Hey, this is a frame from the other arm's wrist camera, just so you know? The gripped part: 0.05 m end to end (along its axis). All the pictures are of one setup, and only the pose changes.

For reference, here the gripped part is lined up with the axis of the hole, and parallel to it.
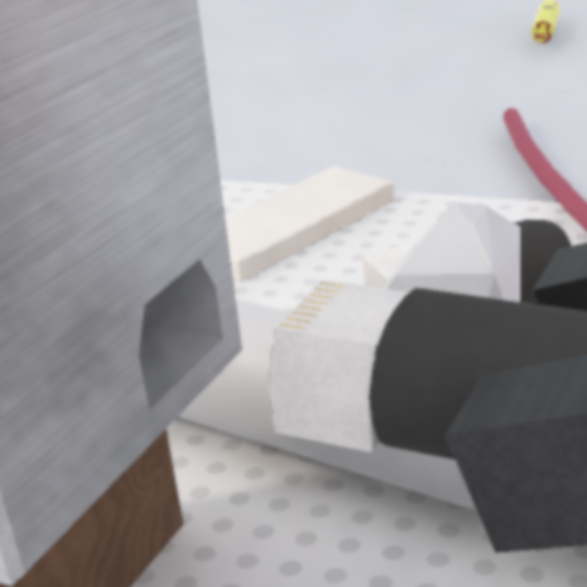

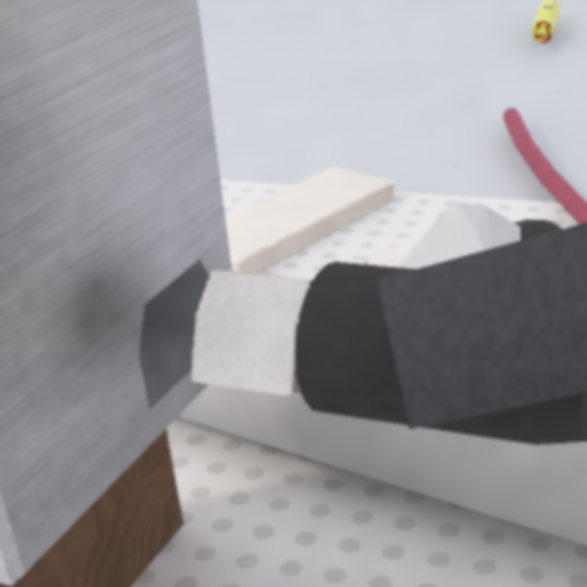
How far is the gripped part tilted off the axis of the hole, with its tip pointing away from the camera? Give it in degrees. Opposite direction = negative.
1

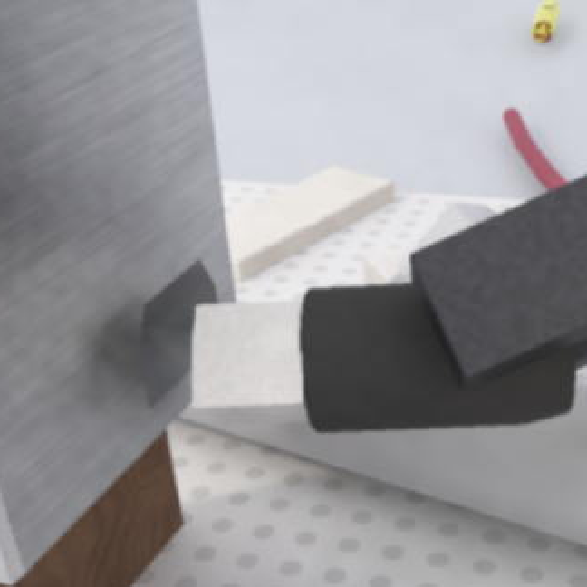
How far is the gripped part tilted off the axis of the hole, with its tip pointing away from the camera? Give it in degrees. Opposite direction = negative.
-17

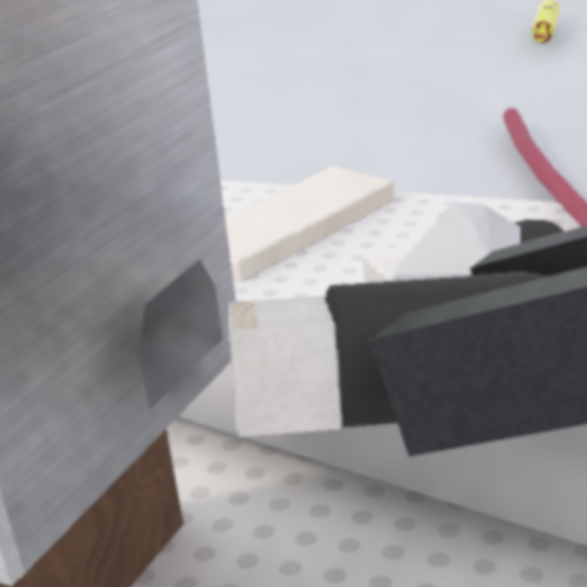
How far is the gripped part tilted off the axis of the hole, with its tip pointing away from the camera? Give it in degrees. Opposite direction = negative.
-27

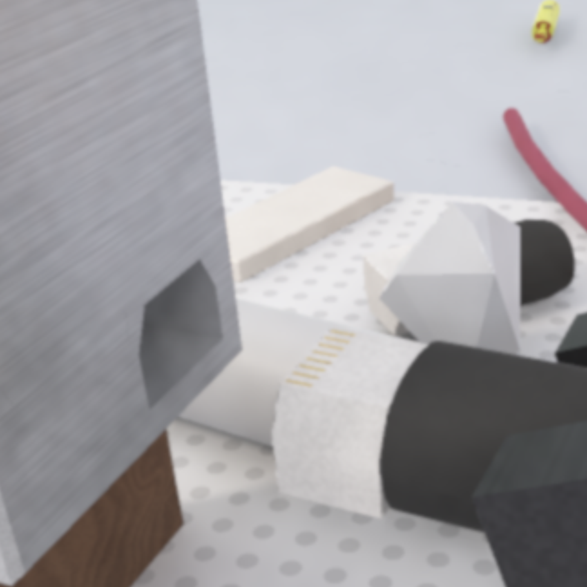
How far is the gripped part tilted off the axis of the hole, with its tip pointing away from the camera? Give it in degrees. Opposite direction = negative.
1

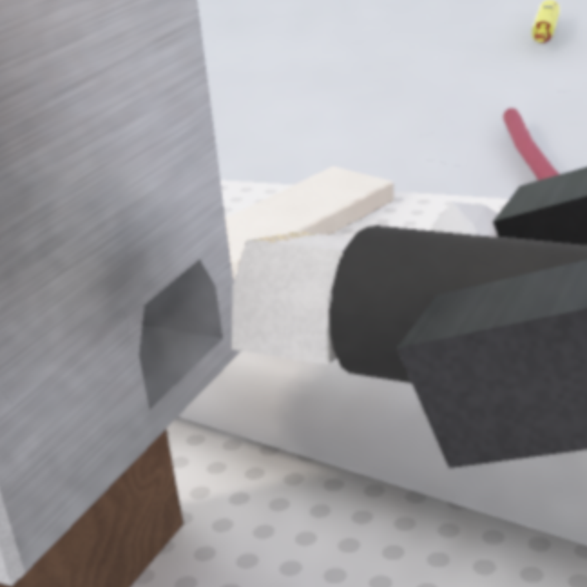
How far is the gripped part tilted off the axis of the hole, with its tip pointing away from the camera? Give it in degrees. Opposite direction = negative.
2

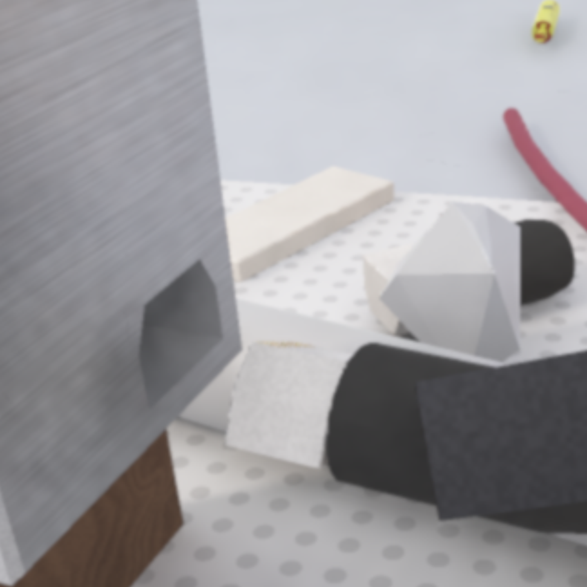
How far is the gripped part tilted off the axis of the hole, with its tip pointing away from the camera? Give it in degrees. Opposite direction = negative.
-1
